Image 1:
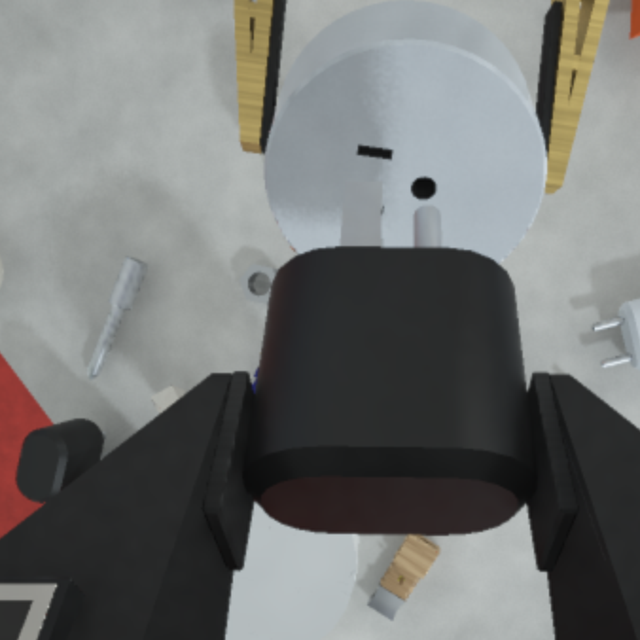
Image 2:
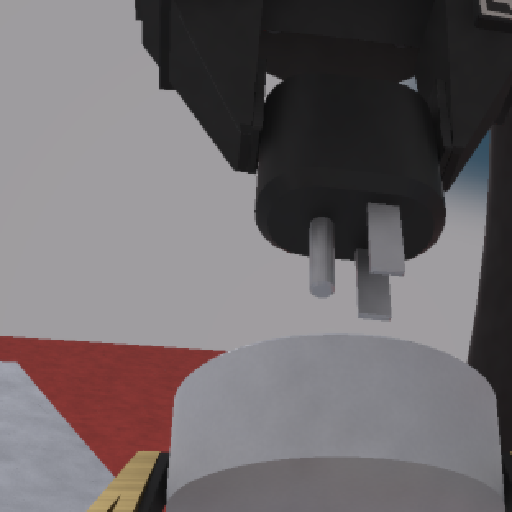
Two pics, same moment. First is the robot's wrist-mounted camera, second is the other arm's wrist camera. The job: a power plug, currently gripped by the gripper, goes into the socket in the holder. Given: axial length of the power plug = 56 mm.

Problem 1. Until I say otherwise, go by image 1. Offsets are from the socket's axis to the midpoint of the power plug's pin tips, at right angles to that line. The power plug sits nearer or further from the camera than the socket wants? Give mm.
Nearer, 6.5 mm.

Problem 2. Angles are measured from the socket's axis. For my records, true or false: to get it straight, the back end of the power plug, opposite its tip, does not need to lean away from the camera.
True

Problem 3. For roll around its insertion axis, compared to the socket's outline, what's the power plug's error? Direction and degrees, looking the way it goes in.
Counterclockwise 8°

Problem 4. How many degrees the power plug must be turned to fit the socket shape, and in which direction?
8° clockwise
